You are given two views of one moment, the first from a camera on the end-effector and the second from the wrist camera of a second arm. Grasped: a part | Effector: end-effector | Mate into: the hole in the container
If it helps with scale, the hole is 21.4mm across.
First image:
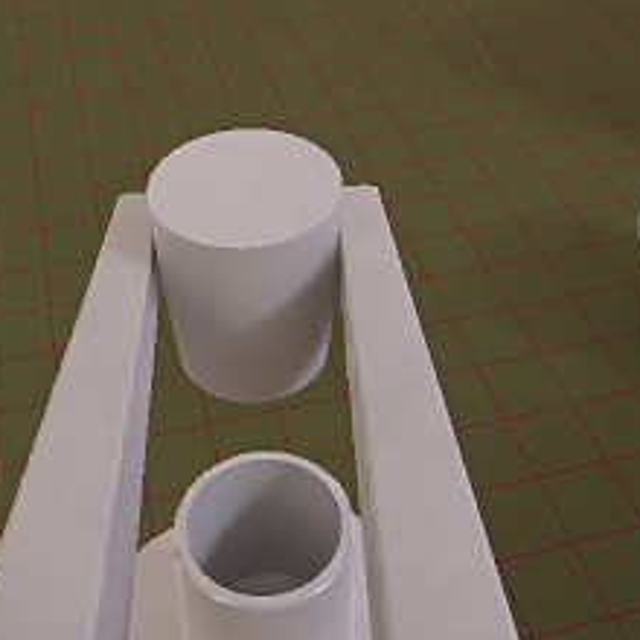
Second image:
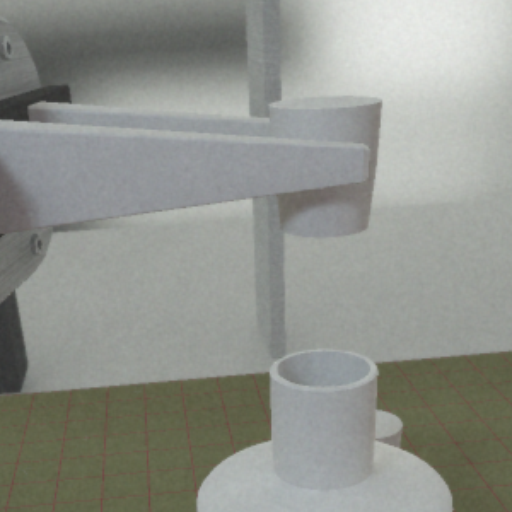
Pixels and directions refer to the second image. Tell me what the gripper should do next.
It's lined up and straight, so push it straight in.
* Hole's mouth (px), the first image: (263, 523)
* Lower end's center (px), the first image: (253, 345)
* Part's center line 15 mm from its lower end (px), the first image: (248, 249)
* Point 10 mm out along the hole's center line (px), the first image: (260, 471)
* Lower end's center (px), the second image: (324, 226)
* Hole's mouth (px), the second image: (323, 368)
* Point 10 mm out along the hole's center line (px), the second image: (323, 326)
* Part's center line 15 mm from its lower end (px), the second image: (324, 152)
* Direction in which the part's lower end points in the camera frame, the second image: [0.05, 0.88, 0.48]
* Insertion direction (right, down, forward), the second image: [0.05, 0.88, 0.48]
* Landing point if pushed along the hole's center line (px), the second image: (323, 368)
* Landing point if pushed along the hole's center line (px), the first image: (263, 523)
